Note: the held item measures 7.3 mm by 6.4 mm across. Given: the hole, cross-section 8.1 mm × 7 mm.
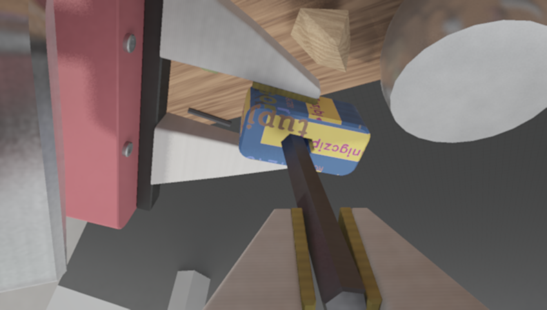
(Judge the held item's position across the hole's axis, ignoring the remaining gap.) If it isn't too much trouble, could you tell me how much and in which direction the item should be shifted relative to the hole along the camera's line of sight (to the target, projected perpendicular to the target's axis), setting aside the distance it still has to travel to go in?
5.4 mm away from the camera

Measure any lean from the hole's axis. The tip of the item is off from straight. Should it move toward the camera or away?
toward

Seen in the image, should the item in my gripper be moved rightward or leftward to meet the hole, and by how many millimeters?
Rightward, 2.7 mm

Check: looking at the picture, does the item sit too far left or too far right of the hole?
Too far left

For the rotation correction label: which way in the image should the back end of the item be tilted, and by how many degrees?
Left, 4°
